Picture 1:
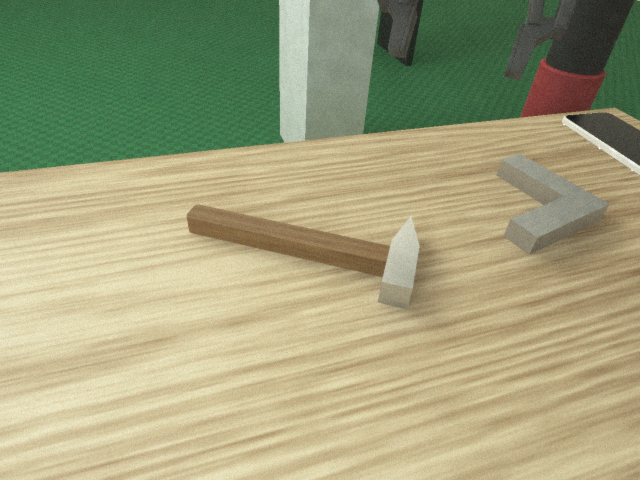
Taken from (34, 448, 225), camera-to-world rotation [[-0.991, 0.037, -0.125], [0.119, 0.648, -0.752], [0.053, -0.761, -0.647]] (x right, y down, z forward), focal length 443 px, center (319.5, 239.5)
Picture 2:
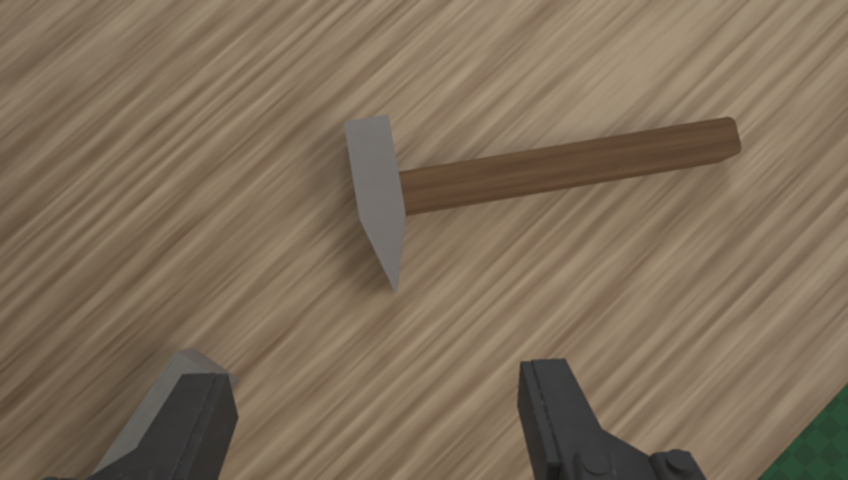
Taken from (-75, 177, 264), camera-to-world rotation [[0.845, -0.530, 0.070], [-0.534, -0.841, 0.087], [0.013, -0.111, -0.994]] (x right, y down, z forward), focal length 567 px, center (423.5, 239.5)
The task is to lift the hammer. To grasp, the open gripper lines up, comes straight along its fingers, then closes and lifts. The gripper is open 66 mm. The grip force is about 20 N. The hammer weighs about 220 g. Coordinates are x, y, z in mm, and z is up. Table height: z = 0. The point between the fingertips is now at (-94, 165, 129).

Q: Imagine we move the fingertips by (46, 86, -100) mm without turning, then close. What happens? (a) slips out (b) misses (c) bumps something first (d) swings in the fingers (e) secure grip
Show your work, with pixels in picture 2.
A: Open fingertips: (299, 123) and (454, 118)
Their height above the table: 30 mm
Way in: clear.
Between the pads: nothing. They close 7 mm short of it.
Answer: b
